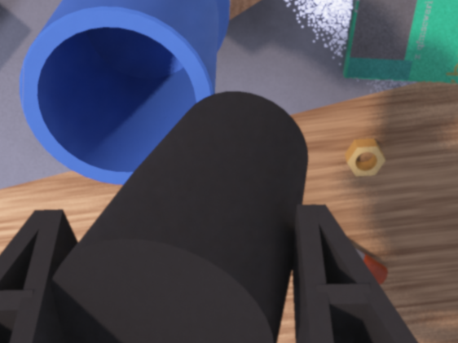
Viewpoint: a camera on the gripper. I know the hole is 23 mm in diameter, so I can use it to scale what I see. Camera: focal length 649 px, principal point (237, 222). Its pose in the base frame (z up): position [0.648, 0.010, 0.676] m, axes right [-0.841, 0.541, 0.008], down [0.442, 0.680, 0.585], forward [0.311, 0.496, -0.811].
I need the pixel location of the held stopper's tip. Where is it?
(241, 153)
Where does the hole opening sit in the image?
(117, 104)
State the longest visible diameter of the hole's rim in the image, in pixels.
162 px
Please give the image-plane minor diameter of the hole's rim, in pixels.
141 px
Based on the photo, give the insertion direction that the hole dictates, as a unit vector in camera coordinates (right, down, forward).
[-0.01, -0.59, 0.81]
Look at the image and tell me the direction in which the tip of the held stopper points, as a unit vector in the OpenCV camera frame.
[0.23, -0.58, 0.78]
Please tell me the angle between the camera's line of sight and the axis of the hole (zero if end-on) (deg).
27°
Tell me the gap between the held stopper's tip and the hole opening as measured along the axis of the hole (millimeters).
6.1 mm
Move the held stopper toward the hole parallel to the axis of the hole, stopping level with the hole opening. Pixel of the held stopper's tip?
(240, 133)
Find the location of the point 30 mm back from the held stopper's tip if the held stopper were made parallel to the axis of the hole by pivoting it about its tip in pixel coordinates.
(244, 296)
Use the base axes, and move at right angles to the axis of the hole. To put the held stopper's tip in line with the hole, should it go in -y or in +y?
-y
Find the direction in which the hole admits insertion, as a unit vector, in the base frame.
[0.00, 0.00, -1.00]
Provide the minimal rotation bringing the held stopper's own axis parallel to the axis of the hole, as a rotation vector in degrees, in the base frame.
[-7, -12, 0]
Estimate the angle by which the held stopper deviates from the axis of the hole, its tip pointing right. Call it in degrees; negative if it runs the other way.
14
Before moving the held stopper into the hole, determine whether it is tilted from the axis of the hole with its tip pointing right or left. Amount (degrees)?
right, 14°
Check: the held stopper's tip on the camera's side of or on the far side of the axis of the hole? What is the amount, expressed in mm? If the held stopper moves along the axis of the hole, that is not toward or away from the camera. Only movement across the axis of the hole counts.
far side, 1.6 mm
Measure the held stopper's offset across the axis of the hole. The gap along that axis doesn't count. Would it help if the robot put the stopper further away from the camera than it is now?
No
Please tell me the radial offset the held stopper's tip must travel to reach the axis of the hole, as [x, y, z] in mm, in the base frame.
[12.5, -13.8, 0.0]
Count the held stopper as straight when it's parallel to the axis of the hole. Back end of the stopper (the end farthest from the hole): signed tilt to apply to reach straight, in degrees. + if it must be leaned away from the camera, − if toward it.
-3°
